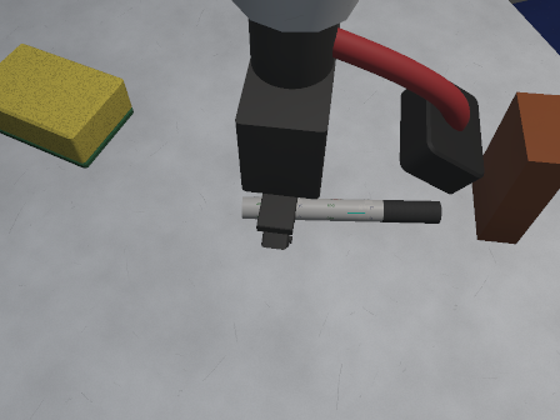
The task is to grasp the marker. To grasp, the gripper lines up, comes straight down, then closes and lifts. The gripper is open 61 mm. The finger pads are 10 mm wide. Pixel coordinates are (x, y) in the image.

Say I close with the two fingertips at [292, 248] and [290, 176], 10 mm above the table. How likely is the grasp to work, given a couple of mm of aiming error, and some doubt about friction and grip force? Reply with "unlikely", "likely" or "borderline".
borderline
